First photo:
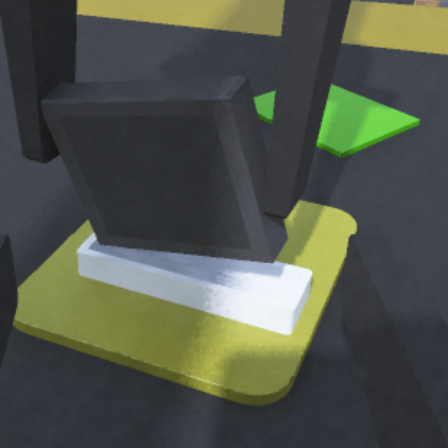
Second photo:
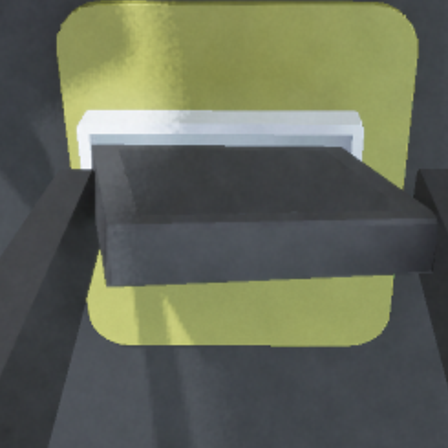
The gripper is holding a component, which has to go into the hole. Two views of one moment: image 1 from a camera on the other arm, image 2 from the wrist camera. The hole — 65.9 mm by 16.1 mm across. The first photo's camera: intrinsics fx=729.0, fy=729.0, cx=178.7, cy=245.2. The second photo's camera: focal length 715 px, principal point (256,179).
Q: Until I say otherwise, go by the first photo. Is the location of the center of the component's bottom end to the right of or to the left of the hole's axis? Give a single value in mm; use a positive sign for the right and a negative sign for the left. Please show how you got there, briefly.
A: Leading end at (189,243), hole at (192,260)
Gap along the axis ≈ 8.2 mm
Pushed straight in, it lands at (188,265)
Its miss has a component of 4.1 px to the left
Scale that way ≈ 3.23 px/mm
Offset = 4.1 / 3.23 = 1.3 mm
=> -1.3

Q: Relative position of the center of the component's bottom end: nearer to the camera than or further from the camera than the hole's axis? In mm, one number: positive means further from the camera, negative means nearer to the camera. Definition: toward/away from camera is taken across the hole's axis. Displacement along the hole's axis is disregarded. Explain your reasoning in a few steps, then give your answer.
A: The first photo: leading end at (189,243), hole at (192,260)
The second photo: leading end at (220,166), hole at (221,163)
Let g be the gap along the axis, d the offset away from the first photo's camera, and s the offset to the right in the first photo
s ≈ -1.3 mm
In the first photo it looks 5.1 mm out along the axis: 0.81 g + 0.58 d = 5.1
In the second photo it looks 0.8 mm out along the axis: 0.43 g + 0.8 d + 0.42 s = 0.8
Solving: g = 8.3 mm, d = -2.8 mm
=> -2.8

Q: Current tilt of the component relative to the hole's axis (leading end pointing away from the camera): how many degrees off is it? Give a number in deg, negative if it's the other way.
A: 2

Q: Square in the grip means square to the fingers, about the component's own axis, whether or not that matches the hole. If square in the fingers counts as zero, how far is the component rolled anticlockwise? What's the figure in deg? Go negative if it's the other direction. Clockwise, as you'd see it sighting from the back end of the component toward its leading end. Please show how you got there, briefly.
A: Across its leading end, its midline runs from (111,236) to (278,252)
Square in the fingers, that would run from (107,240) to (281,247)
So it's rolled about 5° clockwise
=> -5

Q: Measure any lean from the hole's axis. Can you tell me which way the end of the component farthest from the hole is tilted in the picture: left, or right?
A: Left

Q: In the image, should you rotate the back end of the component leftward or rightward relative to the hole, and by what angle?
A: Rightward, 17°

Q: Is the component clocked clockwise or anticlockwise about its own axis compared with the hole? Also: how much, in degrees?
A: 6° clockwise

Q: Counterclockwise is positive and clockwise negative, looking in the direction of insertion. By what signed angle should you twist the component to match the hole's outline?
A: +6°

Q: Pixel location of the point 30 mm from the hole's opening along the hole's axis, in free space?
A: (195,176)

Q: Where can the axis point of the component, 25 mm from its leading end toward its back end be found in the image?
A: (165,174)

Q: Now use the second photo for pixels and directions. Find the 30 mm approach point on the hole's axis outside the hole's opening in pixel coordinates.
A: (215,222)

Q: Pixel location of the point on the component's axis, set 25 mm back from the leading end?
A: (245,201)

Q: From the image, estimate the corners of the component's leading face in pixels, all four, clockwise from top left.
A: (95,146), (336,148), (332,184), (94,186)

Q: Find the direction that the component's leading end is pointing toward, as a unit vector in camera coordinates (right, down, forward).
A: [-0.26, -0.30, 0.92]

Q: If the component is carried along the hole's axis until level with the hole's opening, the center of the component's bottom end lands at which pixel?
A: (221,152)

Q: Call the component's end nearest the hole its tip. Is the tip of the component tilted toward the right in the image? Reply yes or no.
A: no

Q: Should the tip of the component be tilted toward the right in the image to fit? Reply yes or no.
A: yes
